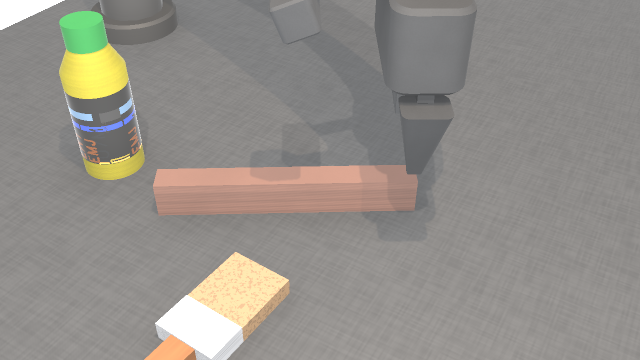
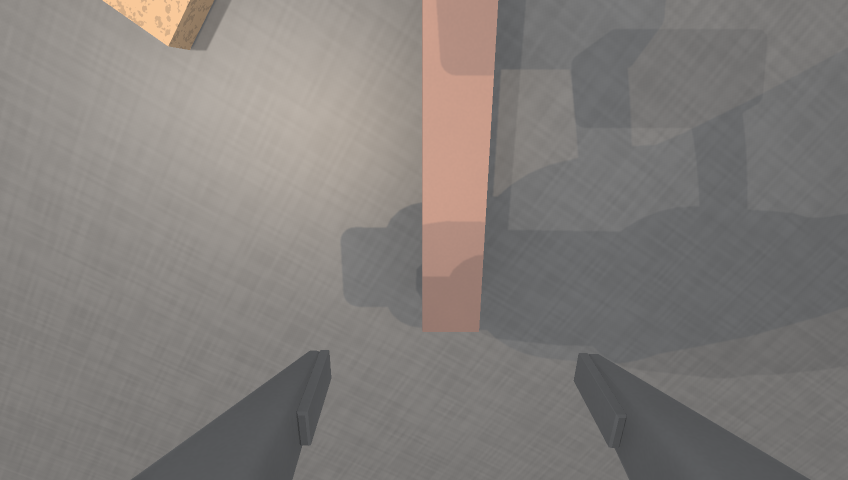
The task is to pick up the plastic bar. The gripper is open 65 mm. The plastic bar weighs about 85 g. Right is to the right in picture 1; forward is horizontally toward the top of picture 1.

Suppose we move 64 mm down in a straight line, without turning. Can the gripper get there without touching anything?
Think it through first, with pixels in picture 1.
Path of the gripper's tip: (407, 140) to (399, 211)
Height above the table: 56 mm to -8 mm
After 56 mm, a finger hits the table at (389, 175).
Answer: No.
